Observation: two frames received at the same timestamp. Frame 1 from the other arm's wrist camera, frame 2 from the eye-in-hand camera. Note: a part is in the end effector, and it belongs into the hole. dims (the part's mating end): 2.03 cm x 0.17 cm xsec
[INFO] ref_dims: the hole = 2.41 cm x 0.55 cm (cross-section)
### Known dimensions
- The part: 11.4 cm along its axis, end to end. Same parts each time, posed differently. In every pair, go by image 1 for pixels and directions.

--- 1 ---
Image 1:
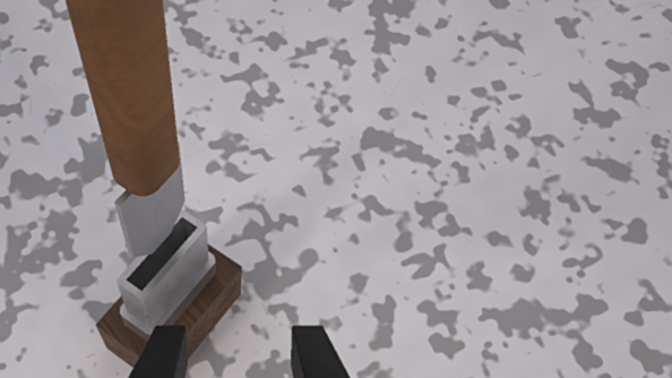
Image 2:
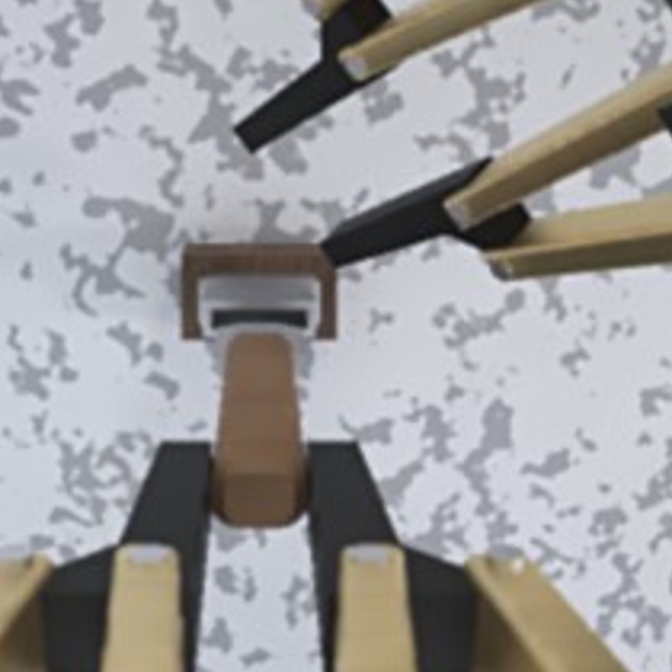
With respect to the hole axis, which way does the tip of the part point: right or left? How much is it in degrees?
0°
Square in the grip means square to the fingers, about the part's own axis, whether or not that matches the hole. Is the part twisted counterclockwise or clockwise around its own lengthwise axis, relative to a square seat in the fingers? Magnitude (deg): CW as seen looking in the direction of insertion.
0°
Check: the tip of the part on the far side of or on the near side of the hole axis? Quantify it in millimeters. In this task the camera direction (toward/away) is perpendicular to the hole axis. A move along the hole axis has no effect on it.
0.0 mm

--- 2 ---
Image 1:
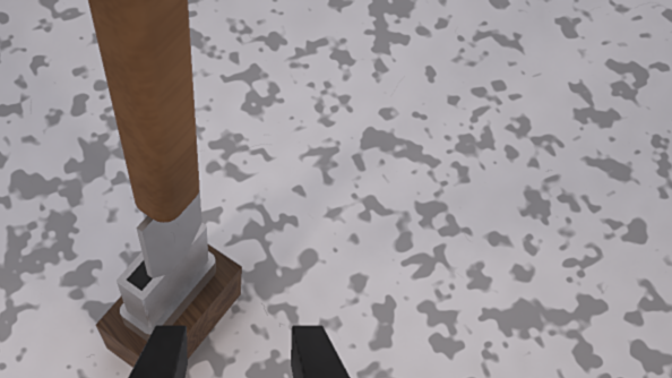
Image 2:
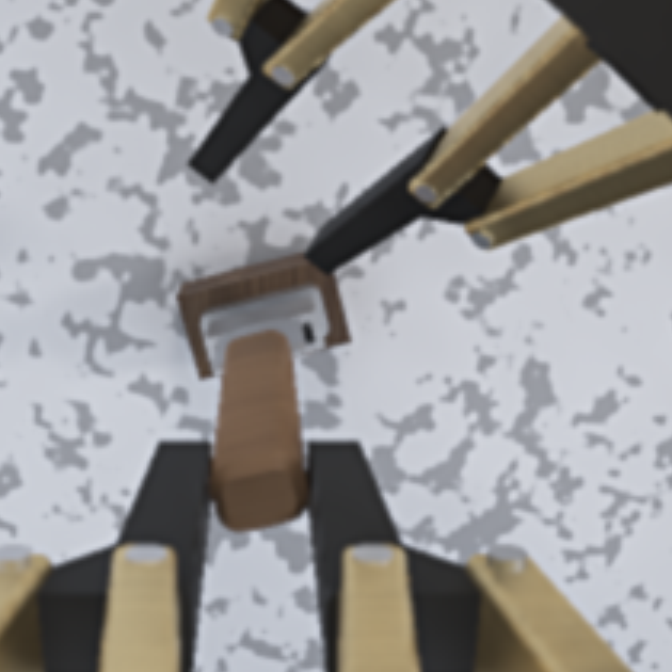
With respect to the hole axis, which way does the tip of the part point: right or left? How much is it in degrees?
0°
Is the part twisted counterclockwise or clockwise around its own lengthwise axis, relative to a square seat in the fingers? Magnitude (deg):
14° counterclockwise
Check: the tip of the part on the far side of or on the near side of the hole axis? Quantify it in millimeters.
3.6 mm to the near side

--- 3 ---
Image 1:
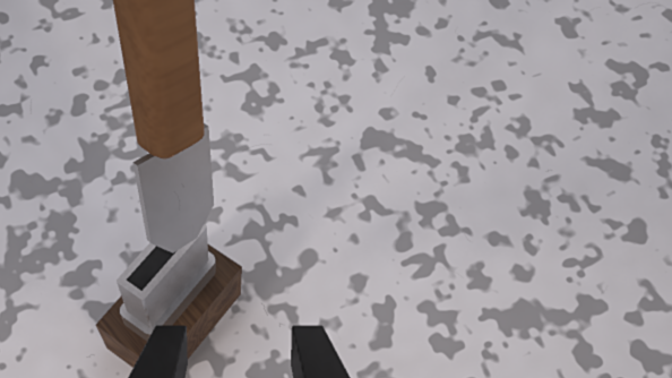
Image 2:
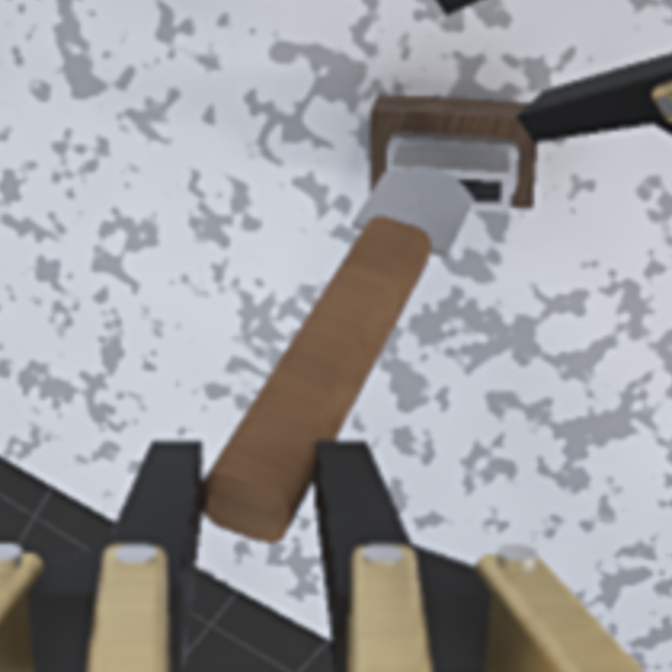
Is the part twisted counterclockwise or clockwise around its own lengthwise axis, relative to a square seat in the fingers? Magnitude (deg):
7° clockwise
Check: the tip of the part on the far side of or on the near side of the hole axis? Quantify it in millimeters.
2.4 mm to the near side

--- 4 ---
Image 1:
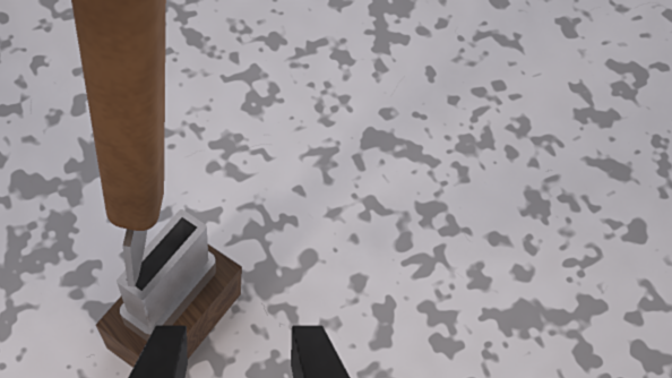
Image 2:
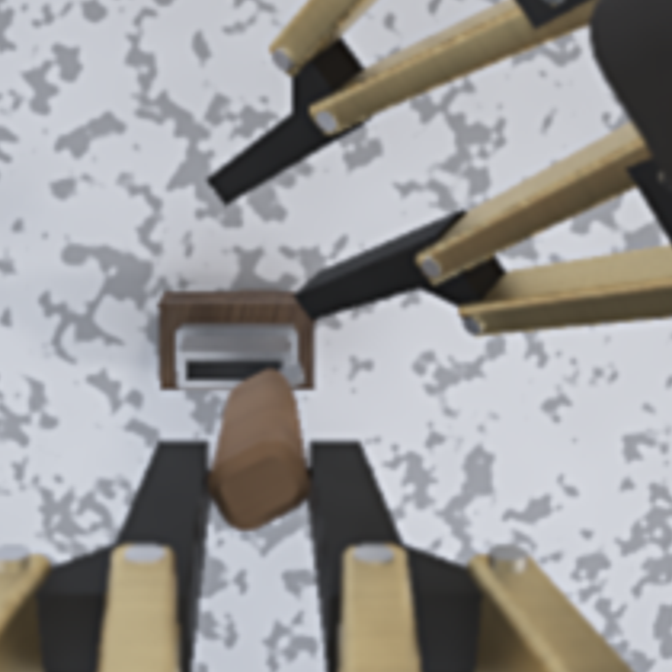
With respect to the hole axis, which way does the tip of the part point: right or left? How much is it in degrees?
4° left
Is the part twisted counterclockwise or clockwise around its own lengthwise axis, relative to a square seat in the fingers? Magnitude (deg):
28° counterclockwise
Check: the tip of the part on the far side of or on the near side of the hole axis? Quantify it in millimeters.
3.0 mm to the near side

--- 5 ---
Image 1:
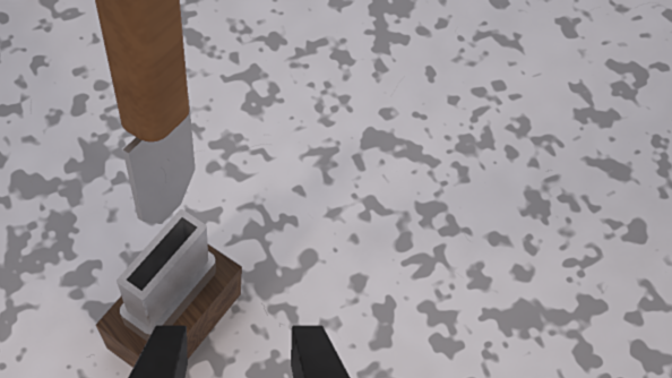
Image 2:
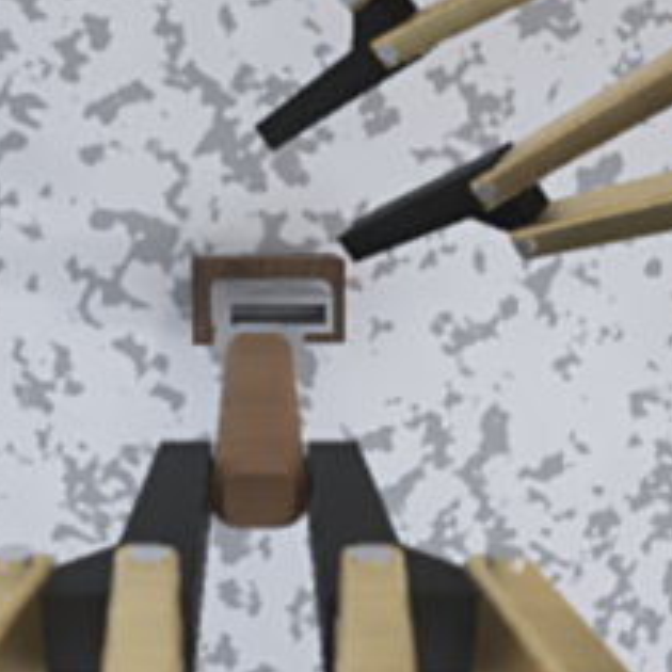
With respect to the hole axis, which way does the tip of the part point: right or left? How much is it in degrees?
0°
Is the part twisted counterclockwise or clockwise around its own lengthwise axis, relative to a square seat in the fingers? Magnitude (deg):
0°
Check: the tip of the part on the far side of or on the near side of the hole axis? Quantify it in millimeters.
4.5 mm to the far side
